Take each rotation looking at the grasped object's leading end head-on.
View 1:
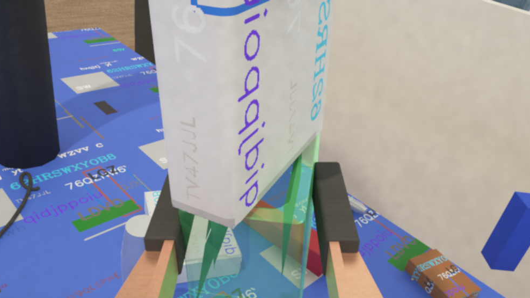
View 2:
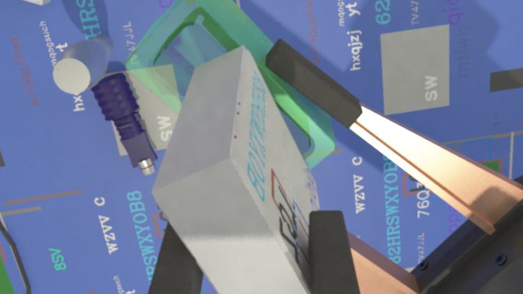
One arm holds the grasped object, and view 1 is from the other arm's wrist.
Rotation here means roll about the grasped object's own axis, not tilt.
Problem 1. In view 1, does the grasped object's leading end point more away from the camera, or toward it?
Away

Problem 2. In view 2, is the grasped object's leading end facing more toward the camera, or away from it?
Away

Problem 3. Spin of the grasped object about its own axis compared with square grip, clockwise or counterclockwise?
Clockwise

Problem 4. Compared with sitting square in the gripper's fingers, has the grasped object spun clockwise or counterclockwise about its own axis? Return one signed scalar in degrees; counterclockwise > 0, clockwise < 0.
-25
